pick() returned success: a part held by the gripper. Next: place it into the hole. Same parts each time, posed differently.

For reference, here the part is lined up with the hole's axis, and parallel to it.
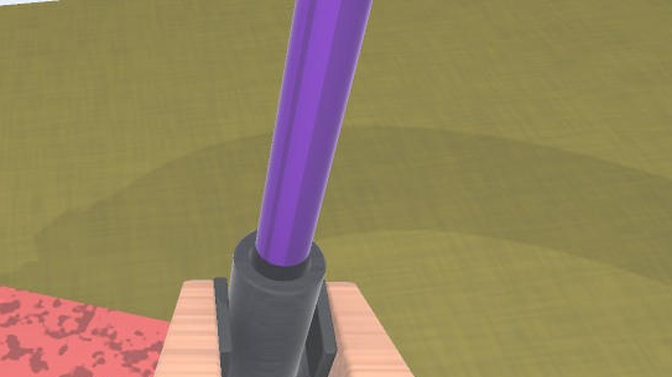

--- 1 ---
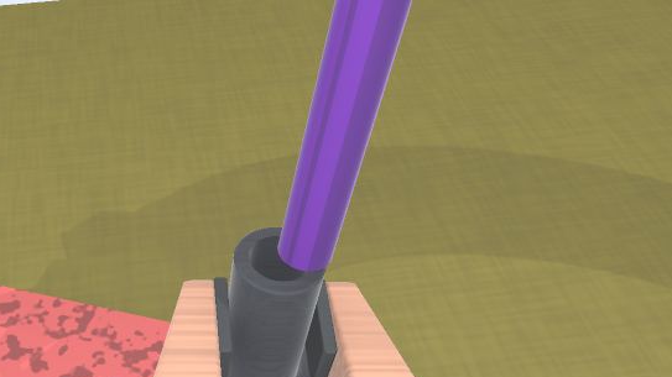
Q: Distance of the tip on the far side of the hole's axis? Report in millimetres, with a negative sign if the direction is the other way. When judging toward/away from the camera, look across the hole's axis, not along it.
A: -0.3
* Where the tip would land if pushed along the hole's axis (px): x=301, y=264
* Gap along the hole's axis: 2.9 mm

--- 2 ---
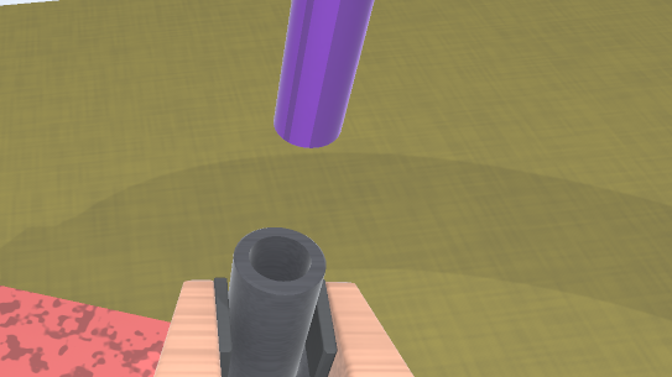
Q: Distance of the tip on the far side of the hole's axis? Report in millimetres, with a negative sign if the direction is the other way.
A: -3.9
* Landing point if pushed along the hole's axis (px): x=276, y=274
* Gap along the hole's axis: 30.0 mm

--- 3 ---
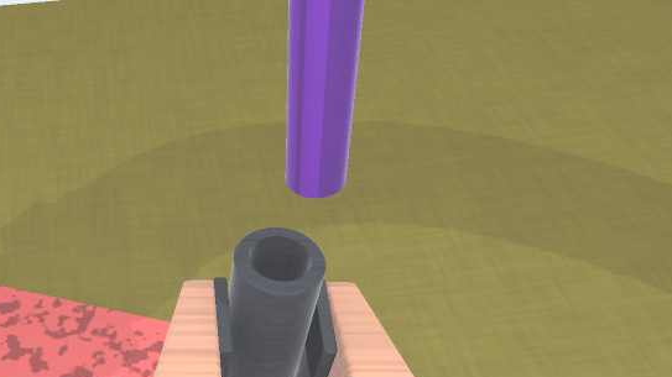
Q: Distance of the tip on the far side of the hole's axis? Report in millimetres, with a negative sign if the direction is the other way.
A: 1.4
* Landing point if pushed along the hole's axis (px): x=297, y=255
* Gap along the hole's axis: 17.1 mm

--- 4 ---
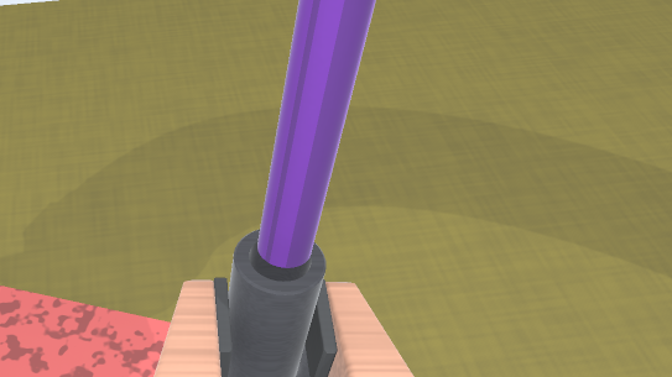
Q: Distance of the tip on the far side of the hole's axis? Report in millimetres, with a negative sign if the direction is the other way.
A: 0.2
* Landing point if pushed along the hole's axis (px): x=282, y=257
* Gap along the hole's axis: 2.4 mm

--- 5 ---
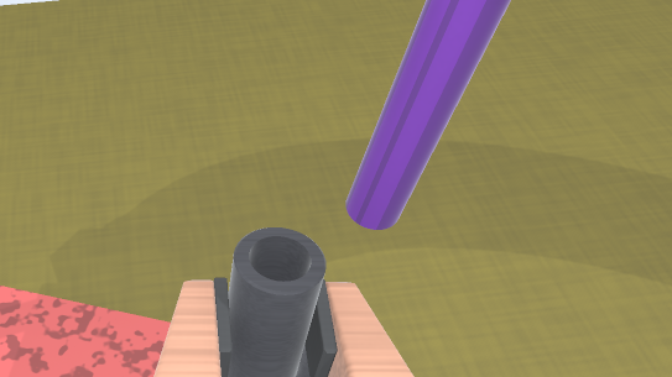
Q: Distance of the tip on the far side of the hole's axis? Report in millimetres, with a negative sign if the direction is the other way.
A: 8.7
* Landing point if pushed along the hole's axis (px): x=361, y=241
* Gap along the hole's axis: 7.9 mm

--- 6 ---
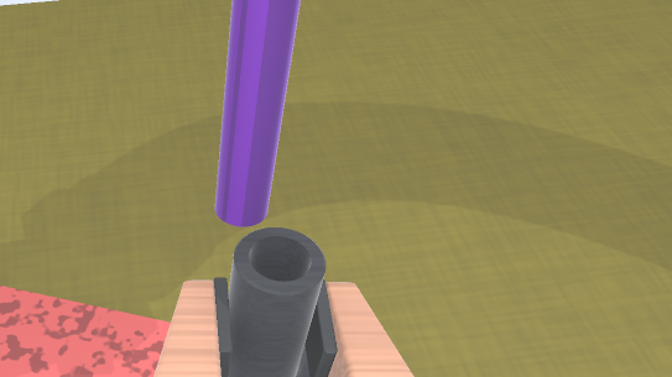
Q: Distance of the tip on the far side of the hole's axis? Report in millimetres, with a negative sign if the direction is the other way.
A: 5.7
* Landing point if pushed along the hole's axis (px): x=238, y=227
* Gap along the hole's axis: 4.4 mm
